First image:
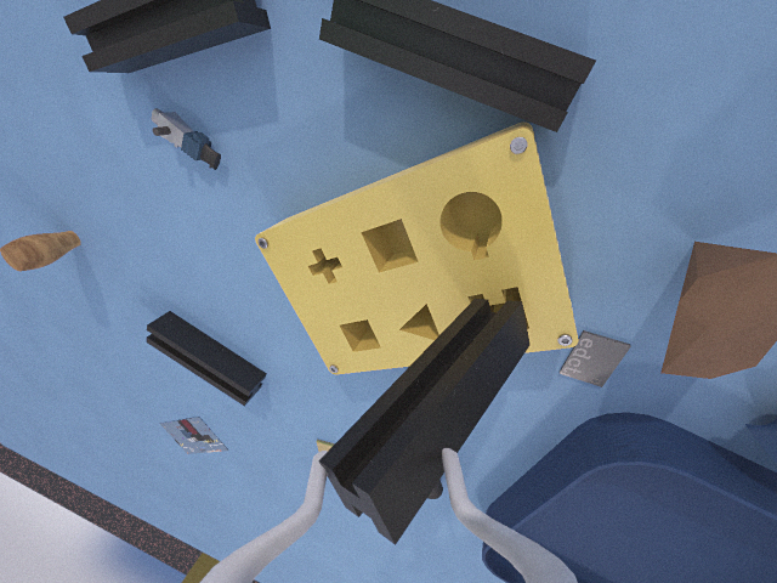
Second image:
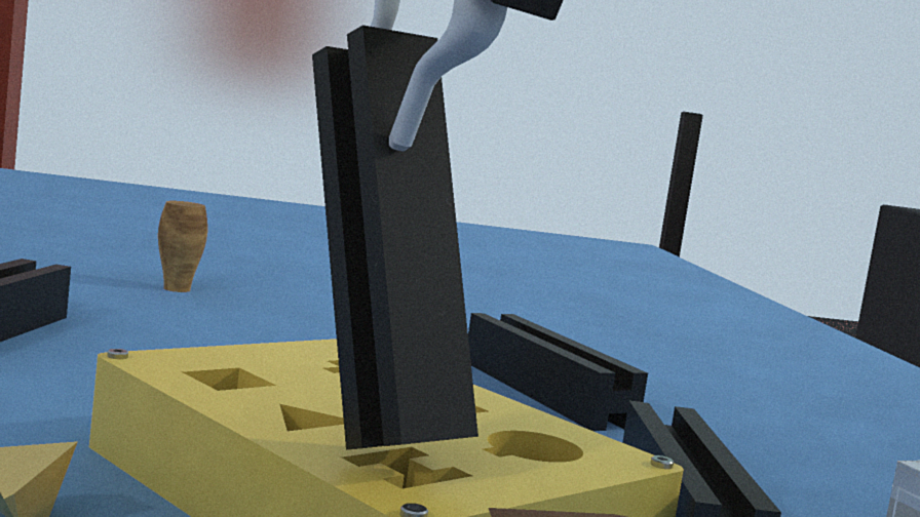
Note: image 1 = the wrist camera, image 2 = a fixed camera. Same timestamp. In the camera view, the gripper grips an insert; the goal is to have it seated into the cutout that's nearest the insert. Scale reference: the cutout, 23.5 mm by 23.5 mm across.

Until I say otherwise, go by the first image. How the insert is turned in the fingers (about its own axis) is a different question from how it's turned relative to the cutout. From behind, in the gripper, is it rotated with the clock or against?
against
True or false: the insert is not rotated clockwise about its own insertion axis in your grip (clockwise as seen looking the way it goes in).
True
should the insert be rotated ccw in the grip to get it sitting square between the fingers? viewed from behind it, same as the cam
no
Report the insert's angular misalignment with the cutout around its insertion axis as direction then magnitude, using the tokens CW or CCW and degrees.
CW 5
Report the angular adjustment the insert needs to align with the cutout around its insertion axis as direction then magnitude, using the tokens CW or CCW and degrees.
CCW 5
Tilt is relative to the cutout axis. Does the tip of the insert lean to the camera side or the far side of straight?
It leans to the camera side, by 6°.
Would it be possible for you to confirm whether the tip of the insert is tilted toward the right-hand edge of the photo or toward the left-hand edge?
It is tilted toward the right-hand edge.
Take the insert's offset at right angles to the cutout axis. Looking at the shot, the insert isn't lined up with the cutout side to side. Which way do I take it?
Left
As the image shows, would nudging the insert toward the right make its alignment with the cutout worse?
Yes
